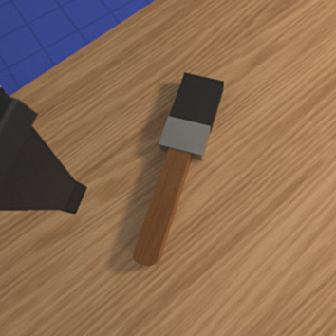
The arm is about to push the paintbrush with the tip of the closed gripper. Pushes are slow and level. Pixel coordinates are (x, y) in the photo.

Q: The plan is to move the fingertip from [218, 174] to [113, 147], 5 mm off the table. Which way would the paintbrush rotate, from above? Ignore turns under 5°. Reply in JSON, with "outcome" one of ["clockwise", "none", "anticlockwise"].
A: {"outcome": "clockwise"}
